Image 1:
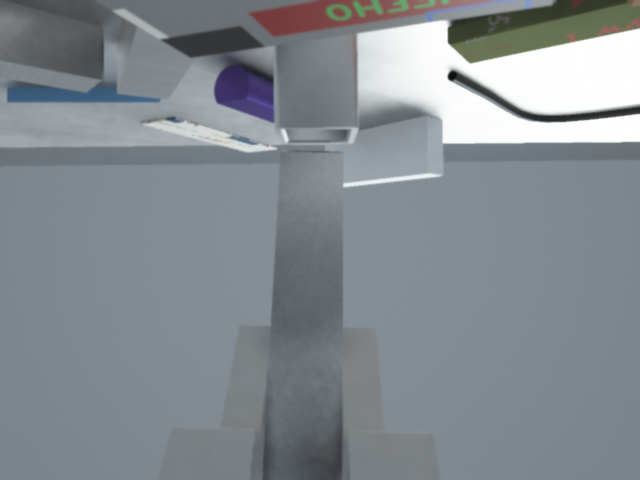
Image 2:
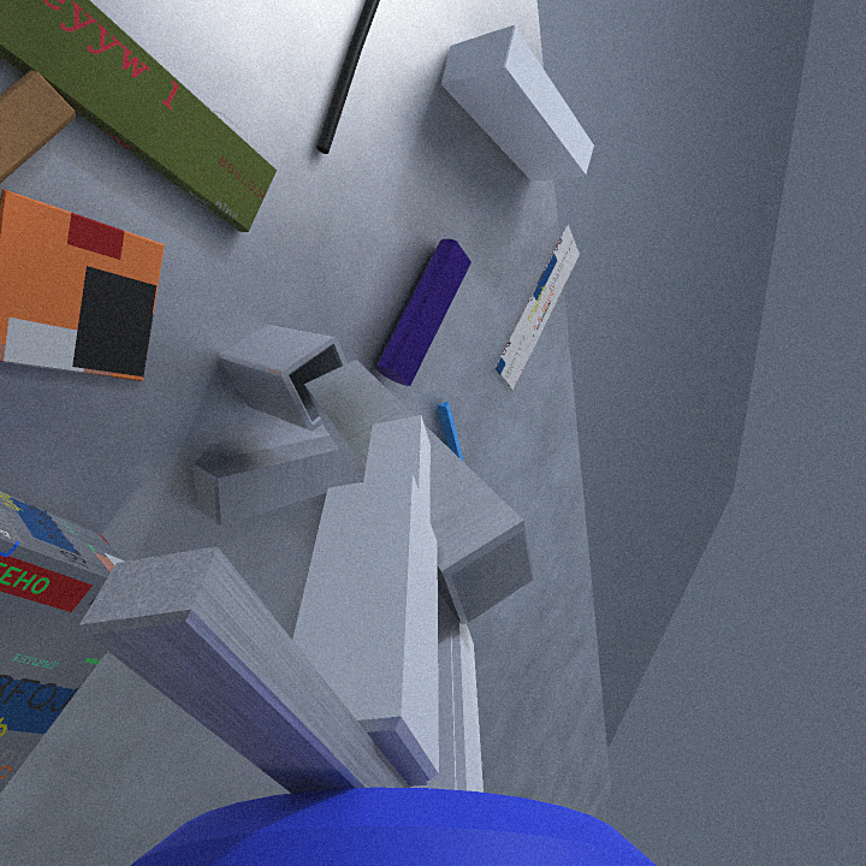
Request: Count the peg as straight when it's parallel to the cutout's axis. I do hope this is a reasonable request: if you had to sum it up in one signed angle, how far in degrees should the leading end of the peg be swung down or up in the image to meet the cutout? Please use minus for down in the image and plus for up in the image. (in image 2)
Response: -16°
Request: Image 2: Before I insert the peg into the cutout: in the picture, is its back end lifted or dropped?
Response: Dropped
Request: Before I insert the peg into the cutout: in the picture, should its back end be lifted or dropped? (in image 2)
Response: Lifted
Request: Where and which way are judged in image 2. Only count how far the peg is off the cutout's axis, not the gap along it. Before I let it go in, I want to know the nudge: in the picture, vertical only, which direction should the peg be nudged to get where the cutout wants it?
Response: Up
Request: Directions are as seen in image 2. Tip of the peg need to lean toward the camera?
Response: Yes
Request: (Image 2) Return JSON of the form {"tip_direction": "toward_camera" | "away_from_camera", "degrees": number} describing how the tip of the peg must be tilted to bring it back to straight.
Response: {"tip_direction": "toward_camera", "degrees": 14}
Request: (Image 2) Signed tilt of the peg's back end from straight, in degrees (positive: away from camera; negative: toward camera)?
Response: -14°
